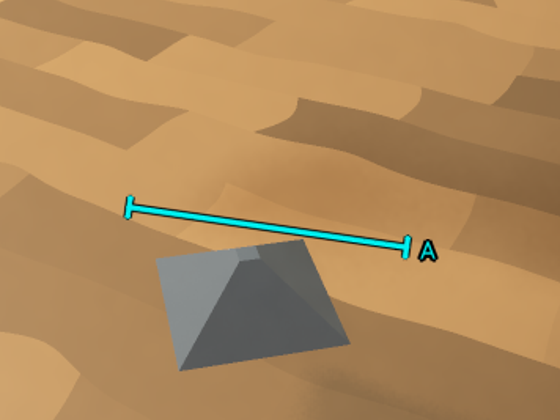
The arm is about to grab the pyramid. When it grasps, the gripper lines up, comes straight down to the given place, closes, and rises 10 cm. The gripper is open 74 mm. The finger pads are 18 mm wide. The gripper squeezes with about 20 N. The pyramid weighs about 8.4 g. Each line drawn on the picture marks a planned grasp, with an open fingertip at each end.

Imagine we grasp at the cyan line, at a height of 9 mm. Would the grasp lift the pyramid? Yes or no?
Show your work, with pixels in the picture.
Open fingertips: [129, 207] and [406, 247]
Way in: clear.
The fingers overlap it by 2 mm from their tips.
They meet a corner or a slope.
That's too steep for friction to hold.
Answer: No
